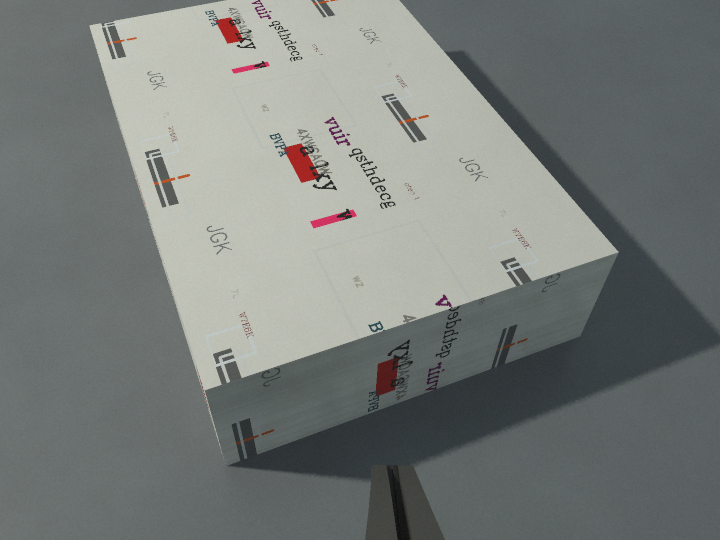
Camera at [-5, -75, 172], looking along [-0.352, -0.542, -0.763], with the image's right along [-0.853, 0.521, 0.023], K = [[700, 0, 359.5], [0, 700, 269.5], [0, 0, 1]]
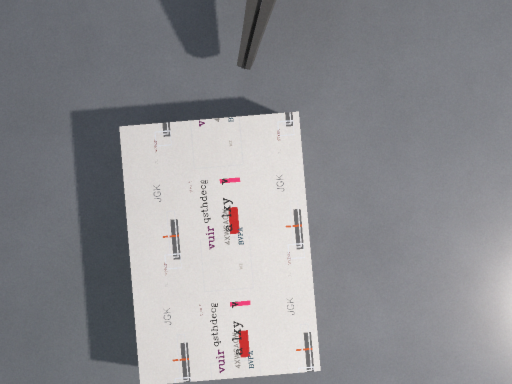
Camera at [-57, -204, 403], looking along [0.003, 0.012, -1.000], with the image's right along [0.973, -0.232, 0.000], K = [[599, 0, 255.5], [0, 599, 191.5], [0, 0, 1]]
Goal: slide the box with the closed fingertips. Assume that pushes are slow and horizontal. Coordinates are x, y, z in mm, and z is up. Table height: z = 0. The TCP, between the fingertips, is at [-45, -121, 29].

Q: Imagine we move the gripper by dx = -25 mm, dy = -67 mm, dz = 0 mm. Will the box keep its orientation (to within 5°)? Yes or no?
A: Yes

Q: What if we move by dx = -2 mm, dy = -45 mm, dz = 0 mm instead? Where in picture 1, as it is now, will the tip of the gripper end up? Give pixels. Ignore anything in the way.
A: [299, 336]

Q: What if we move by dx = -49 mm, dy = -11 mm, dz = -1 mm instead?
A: [531, 357]

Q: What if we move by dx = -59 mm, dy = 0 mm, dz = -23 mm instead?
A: [571, 416]
